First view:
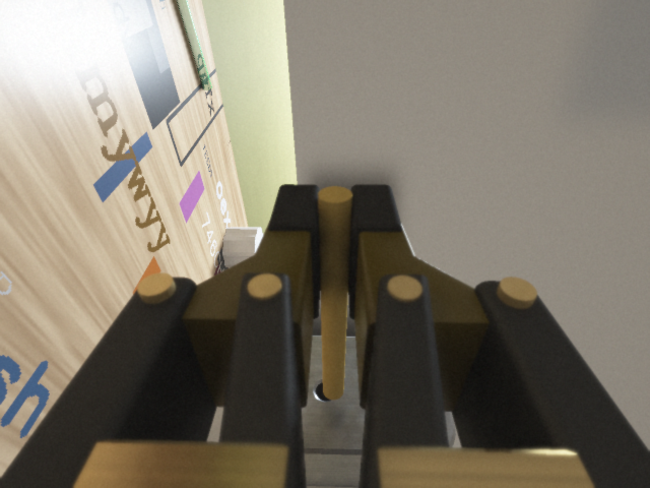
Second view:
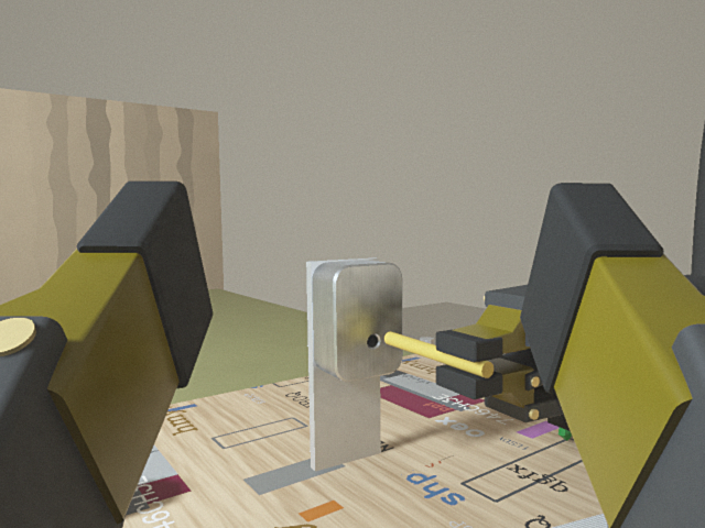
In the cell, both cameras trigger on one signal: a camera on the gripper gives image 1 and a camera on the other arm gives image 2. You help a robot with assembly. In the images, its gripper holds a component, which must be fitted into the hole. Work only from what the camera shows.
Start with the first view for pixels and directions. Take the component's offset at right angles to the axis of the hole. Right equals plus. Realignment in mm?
-3 mm
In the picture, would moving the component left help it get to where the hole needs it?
Yes
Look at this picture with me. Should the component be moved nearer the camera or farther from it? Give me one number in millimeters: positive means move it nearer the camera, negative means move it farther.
-5 mm
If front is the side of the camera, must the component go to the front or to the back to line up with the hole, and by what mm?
To the back, 5 mm.
